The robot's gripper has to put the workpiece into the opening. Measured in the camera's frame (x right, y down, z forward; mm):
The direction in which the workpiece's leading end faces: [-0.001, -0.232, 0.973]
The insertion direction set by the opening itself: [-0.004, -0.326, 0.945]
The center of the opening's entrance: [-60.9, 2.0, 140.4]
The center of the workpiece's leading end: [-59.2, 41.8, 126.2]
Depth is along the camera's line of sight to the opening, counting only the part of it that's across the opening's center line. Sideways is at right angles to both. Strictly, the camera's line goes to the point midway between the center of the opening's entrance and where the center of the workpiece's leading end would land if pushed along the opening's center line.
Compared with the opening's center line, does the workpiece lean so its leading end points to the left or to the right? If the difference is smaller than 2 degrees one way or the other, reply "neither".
right
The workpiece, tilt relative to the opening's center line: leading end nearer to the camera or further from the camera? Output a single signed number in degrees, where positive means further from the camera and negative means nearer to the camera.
4
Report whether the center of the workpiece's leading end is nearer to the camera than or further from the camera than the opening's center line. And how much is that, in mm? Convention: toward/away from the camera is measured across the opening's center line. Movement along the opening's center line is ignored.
23.1 mm further
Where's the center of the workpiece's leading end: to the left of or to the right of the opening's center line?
right
